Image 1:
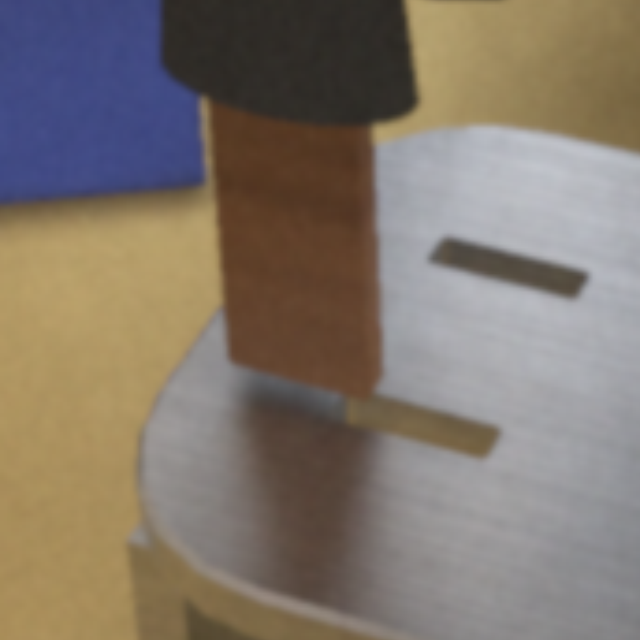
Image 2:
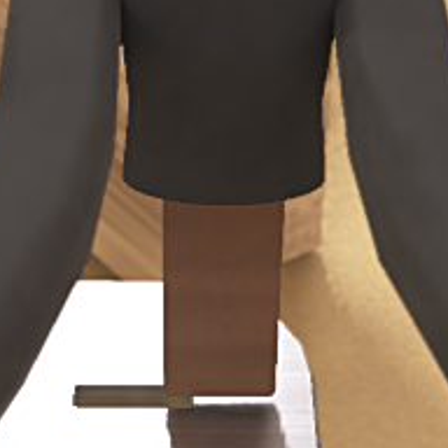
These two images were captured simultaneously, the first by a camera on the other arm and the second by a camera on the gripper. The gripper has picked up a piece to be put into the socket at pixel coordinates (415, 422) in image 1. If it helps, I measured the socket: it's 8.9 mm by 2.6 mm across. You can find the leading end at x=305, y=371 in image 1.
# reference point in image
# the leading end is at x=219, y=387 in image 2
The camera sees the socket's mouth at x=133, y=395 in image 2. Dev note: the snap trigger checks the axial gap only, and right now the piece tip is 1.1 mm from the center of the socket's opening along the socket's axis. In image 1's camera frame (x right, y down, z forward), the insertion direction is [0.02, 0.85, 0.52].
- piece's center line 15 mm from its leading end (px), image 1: x=291, y=142
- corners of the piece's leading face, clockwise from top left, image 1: x=245, y=342, x=381, y=379, x=367, y=401, x=230, y=364
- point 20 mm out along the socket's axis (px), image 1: x=404, y=110
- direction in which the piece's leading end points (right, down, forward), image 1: [0.02, 0.85, 0.52]
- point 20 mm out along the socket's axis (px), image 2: x=129, y=173
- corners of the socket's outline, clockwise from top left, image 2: x=73, y=383, x=193, y=384, x=193, y=408, x=71, y=407
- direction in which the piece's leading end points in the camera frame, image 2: [-0.02, 0.82, 0.57]
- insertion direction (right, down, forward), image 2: [-0.02, 0.82, 0.57]
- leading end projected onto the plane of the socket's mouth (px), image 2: x=218, y=399
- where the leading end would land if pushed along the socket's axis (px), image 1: x=306, y=387

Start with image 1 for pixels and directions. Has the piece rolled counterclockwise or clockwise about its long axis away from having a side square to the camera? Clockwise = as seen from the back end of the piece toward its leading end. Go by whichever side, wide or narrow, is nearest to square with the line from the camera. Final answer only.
clockwise

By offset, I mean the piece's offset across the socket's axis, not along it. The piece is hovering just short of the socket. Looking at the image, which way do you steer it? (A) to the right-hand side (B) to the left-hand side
A

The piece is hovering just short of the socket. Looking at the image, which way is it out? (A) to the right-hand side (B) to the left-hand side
B

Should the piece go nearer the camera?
Yes

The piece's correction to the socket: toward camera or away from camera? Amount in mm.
Toward camera, 3.0 mm.

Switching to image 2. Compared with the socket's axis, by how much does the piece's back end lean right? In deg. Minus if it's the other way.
0.0
